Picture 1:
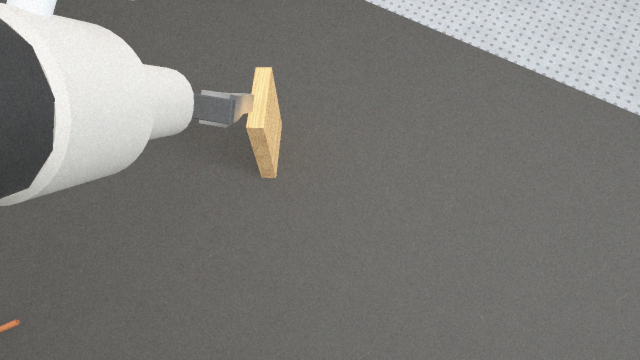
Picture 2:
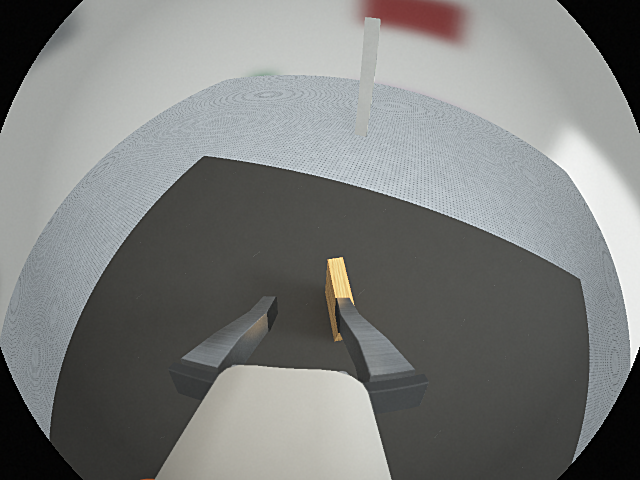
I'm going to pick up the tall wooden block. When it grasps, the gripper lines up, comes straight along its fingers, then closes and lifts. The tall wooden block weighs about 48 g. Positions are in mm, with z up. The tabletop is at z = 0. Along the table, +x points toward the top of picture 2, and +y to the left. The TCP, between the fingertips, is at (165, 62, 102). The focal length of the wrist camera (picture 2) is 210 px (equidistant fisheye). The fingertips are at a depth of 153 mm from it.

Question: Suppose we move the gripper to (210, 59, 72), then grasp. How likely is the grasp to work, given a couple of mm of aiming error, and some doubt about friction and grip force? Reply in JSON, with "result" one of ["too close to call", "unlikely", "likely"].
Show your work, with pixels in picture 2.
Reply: Open fingertips: (289, 271) and (334, 271)
Their height above the table: 72 mm
Way in: a finger hits the tall wooden block at (347, 284).
Answer: {"result": "unlikely"}
